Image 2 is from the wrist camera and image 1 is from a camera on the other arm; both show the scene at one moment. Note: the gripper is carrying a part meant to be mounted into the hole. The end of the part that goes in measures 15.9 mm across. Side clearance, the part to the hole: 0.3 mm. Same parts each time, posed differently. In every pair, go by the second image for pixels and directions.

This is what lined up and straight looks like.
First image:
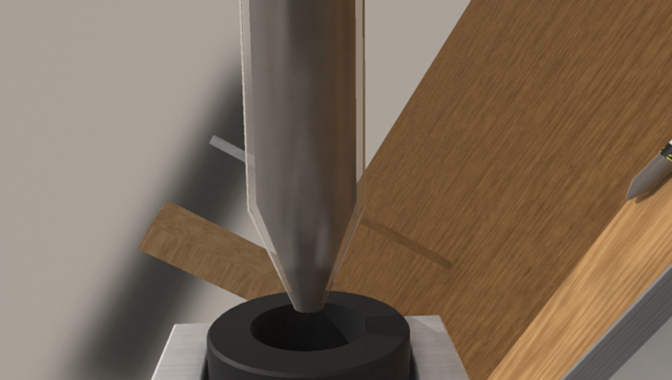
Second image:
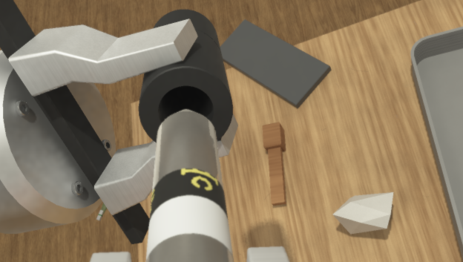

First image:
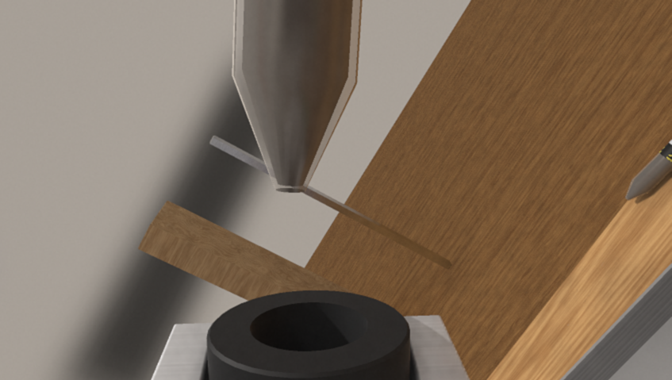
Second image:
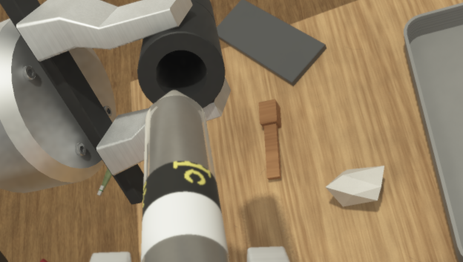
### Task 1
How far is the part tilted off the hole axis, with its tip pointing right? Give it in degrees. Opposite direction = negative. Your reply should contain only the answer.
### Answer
-2
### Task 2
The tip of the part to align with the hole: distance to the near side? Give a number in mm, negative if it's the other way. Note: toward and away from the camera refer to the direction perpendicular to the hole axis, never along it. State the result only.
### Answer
-1
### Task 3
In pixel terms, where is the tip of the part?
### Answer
[174, 96]
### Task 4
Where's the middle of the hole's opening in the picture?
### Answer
[181, 74]
